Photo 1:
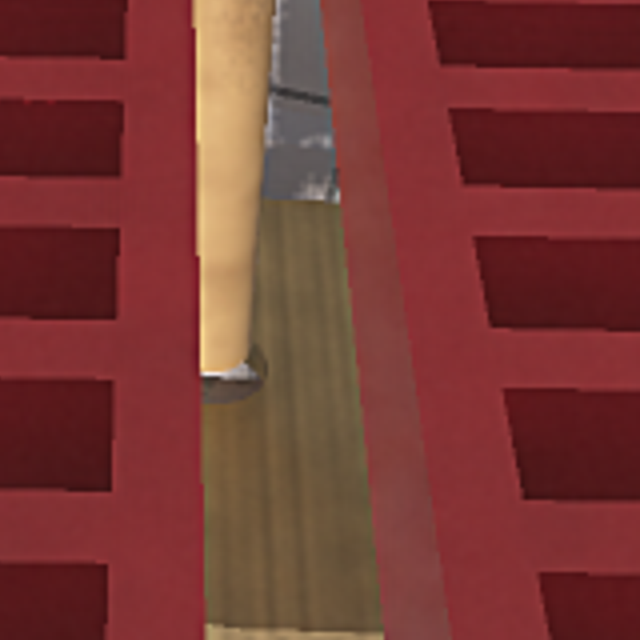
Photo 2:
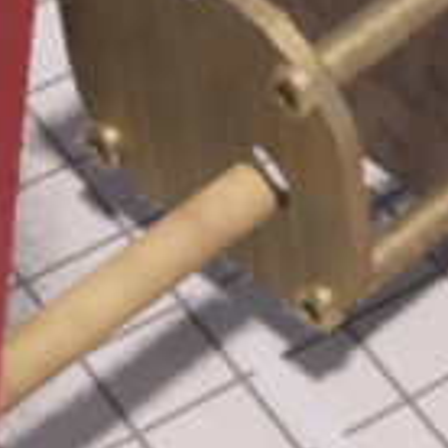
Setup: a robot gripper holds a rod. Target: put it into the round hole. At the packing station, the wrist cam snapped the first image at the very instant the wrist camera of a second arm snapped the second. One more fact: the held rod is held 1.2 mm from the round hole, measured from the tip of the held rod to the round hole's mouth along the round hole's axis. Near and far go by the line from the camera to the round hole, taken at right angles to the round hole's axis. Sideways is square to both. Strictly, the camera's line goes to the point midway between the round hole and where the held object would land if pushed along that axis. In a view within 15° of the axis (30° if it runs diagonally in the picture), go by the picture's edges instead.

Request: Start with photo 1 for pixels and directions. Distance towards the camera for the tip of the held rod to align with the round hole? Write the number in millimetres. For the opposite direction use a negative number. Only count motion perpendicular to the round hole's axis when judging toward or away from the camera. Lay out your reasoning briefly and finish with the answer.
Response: Photo 1: leading end at [207, 342], round hole at [212, 364]
Photo 2: leading end at [255, 189], round hole at [261, 175]
Let g be the gap along the axis, d the offset away from photo 1's camera, and s the offset to the right in photo 1
s ≈ -0.4 mm
In photo 1 it looks 1.4 mm out along the axis: 0.76 g + 0.66 d = 1.4
In photo 2 it looks 0.7 mm across the axis (down is positive): 0.55 d - 0.84 s = 0.7
Solving: g = 1.3 mm, d = 0.7 mm
So: 0.7
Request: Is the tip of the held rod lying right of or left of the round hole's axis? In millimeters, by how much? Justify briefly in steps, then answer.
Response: Leading end at [207, 342], round hole at [212, 364]
Gap along the axis ≈ 1.2 mm
Pushed straight in, it lands at [206, 356]
Its miss has a component of 5.8 px left
Scale that way ≈ 14.1 px/mm
Offset = 5.8 / 14.1 = 0.4 mm
So: left, 0.4 mm
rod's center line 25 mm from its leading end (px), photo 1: [226, 44]
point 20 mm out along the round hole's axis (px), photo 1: [227, 129]
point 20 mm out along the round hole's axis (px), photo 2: [108, 288]
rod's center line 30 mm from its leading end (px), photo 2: [21, 362]
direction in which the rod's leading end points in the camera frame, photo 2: [0.68, -0.51, 0.52]
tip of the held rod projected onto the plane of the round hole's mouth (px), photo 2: [264, 182]
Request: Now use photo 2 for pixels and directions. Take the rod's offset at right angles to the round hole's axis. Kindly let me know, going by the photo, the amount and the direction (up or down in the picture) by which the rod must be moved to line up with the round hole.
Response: Up, 0.7 mm
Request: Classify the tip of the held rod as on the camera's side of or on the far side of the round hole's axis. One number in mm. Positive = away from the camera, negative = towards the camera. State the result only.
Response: 0.4
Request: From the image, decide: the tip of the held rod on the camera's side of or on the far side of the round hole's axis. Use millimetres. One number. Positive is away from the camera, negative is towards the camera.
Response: 0.4
